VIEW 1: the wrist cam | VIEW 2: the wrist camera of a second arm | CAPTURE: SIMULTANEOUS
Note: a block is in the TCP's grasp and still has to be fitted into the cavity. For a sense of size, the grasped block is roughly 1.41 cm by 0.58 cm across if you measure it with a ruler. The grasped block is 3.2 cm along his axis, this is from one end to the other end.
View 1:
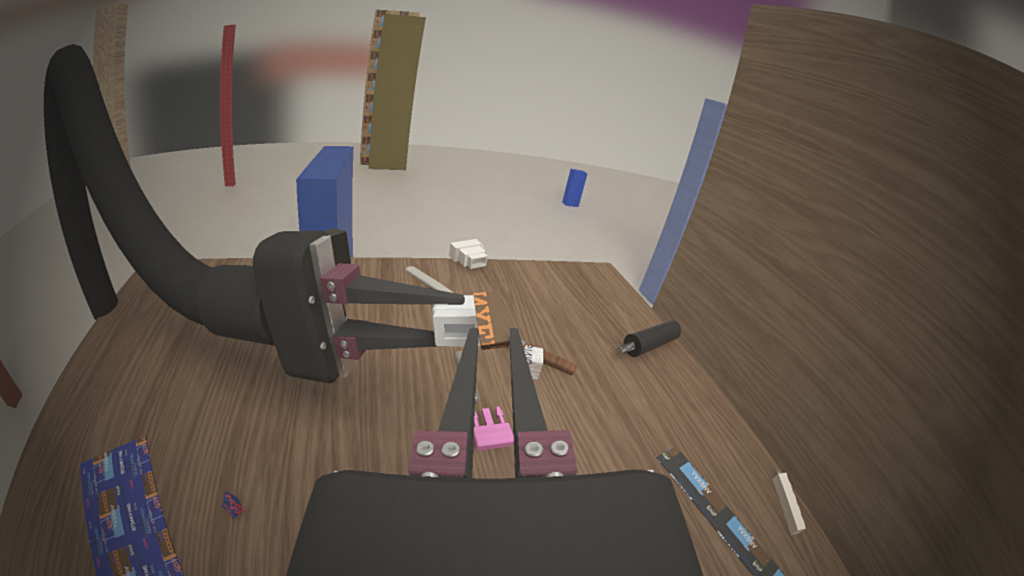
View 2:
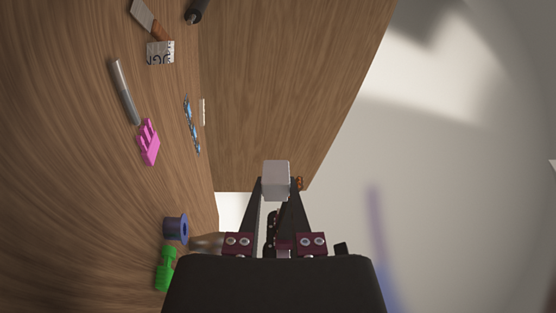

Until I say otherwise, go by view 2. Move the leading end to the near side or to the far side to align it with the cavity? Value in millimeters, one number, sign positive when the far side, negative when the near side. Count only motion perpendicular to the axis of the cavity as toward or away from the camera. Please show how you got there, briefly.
View 2: leading end at (301, 181), cavity at (275, 190)
View 1: leading end at (486, 294), cavity at (459, 331)
Let g be the gap along the axis, d the offset away from view 2's camera, and s the offset to the right in view 2
s ≈ 24.5 mm
In view 2 it looks -8.4 mm out along the axis: 0.69 g - 0.72 d + 0.07 s = -8.4
In view 1 it looks 11.6 mm across the axis (right is positive): 0.97 d - 0.25 s = 11.6
Solving: g = 4.4 mm, d = 18.3 mm
Answer: -18.3
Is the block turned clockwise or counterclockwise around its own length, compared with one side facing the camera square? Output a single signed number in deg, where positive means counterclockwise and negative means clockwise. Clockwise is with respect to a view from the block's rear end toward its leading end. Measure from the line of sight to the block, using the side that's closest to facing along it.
-34
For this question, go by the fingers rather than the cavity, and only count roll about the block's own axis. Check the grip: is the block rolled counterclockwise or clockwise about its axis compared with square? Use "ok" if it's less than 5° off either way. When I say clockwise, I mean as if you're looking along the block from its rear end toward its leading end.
ok
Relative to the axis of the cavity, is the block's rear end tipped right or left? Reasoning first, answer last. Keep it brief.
Leading end at (301, 181)
10 mm back along its center line: (296, 186)
If it were straight, that would be at (300, 188)
The difference has a component of 4.2 px left
At about 0.94 px/mm, that's 4.2 / 0.94 = 4.5 mm
Its rear end leans asin(4.5 / 10) = 27° that way, so its leading end points right
Answer: Left
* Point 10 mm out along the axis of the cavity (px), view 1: (457, 341)
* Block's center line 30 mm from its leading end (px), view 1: (494, 343)
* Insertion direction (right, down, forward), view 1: [-0.05, -0.42, 0.91]
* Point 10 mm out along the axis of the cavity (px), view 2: (276, 197)
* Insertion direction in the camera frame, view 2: [0.00, -0.80, -0.60]
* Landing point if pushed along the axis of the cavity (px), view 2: (301, 178)
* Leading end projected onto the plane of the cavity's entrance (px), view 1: (486, 291)
